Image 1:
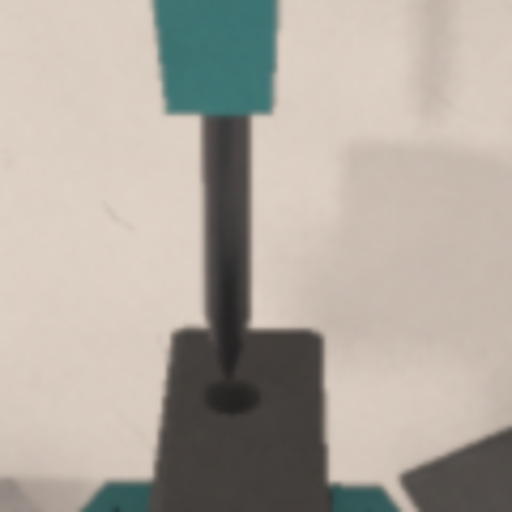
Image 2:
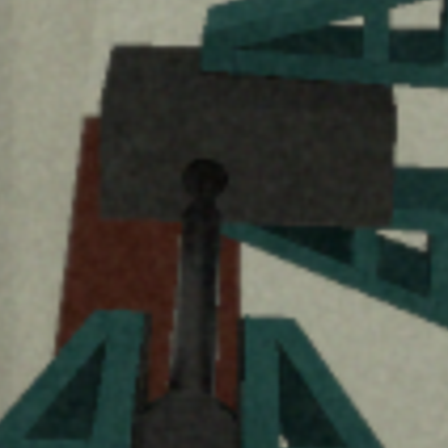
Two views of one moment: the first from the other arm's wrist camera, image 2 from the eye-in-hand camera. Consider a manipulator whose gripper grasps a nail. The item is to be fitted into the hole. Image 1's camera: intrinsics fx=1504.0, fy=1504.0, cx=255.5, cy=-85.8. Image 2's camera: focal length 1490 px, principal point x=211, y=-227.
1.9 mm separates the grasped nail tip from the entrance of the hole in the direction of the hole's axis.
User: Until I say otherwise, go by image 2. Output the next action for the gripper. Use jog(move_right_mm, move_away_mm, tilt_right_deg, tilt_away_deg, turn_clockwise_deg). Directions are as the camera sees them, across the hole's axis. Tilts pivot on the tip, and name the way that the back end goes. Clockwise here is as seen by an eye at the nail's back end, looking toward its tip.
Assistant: jog(0.0, -0.3, 0, 0, 0)
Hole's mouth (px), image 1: x=231, y=396
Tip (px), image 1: x=228, y=378
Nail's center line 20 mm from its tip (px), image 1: x=226, y=172
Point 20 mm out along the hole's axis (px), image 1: x=231, y=193
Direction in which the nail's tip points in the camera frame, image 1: [0.00, 0.96, 0.29]
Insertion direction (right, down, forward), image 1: [0.00, 0.96, 0.30]
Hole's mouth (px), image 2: x=204, y=179
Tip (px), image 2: x=204, y=189
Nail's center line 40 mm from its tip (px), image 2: x=189, y=426
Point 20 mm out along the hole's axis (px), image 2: x=198, y=278
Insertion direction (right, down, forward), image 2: [0.03, -0.23, 0.97]
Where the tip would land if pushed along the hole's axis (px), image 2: x=204, y=181
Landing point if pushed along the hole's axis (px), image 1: x=228, y=396
